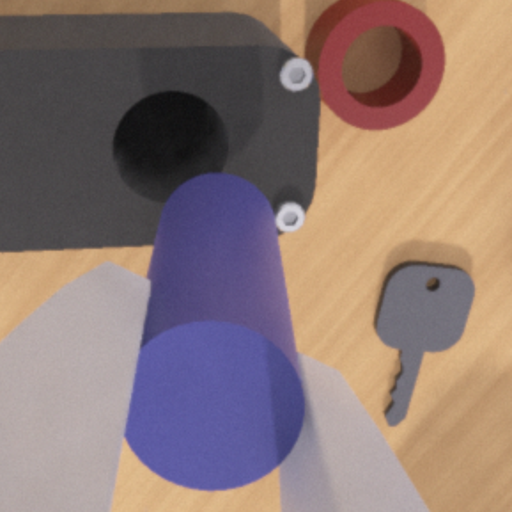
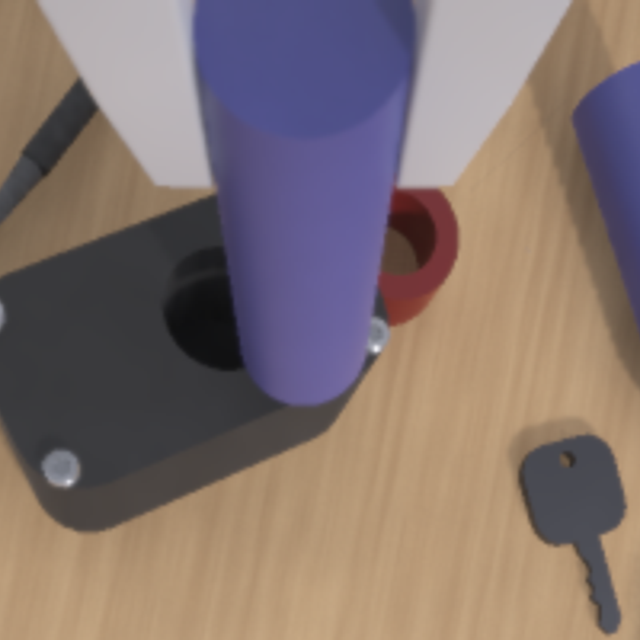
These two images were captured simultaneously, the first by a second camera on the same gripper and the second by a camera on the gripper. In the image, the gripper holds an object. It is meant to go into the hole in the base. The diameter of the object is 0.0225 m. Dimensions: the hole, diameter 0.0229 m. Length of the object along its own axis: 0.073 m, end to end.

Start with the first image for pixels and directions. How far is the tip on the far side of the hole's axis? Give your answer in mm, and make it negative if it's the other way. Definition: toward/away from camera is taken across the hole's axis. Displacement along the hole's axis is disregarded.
16
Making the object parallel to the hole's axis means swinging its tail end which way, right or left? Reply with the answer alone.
Right
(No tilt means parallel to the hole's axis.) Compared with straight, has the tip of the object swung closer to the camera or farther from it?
farther
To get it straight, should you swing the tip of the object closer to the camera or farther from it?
closer
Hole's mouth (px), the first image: [171, 148]
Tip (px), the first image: [217, 230]
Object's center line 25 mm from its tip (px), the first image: [215, 273]
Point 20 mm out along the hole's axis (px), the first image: [183, 182]
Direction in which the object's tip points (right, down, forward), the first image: [0.03, -0.28, 0.96]
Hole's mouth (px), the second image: [224, 309]
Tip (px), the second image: [304, 342]
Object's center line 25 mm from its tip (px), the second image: [304, 270]
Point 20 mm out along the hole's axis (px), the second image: [236, 254]
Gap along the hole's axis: 9 mm
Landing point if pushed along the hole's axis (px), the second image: [295, 362]
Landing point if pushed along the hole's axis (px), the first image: [210, 212]
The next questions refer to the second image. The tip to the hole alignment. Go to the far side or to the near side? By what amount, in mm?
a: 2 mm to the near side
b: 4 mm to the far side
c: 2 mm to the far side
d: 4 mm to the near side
b
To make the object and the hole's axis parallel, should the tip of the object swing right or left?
Left
